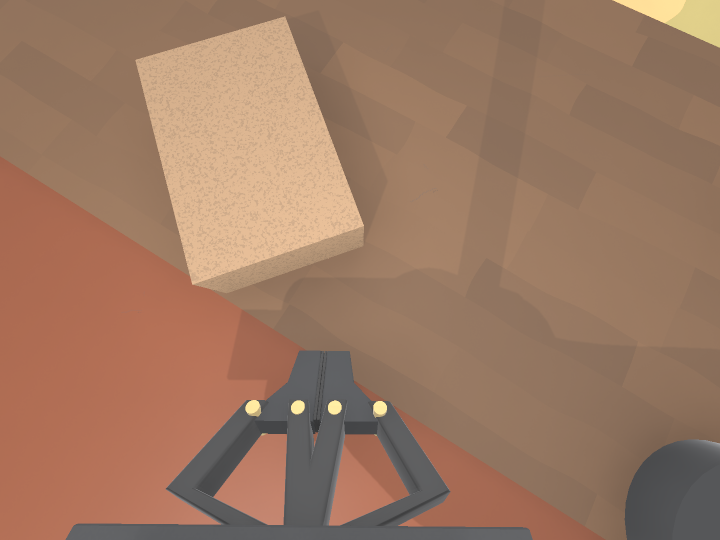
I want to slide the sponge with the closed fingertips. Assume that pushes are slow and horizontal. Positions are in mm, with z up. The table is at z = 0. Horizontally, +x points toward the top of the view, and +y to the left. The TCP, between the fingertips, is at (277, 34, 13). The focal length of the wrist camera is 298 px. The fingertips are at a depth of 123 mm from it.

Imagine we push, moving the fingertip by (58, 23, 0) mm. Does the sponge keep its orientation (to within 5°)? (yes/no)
yes
